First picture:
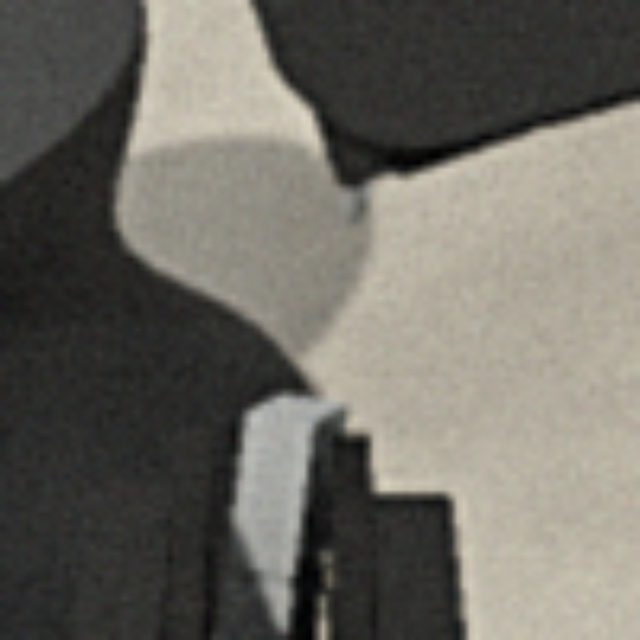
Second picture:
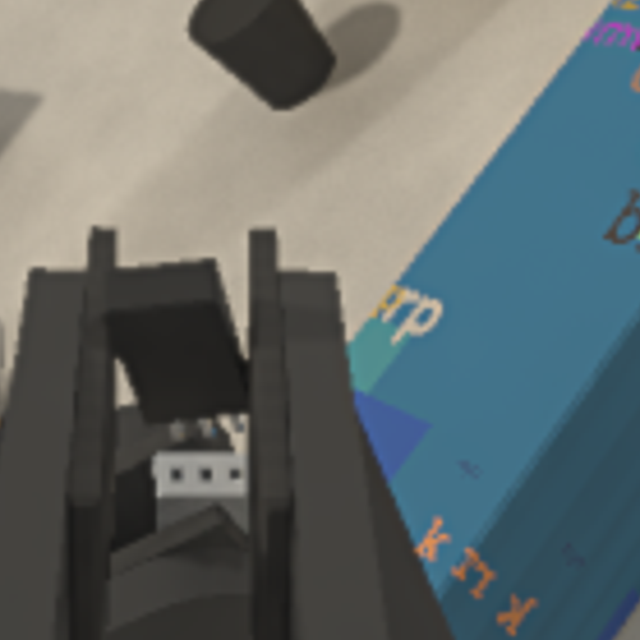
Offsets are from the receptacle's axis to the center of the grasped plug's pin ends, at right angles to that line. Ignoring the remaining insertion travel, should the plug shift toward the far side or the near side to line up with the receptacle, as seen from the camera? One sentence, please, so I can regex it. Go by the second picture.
It should shift toward the far side.
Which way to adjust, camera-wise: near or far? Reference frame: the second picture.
Far.
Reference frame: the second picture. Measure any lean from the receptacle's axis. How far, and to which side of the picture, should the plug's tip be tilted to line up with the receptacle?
7° to the left
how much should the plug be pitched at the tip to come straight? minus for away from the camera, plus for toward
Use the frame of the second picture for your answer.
+8°
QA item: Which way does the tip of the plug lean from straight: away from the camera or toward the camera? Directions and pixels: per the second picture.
The tip leans 8° away from the camera.
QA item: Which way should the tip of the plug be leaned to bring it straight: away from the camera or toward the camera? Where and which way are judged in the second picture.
The tip should be leaned 8° toward the camera.
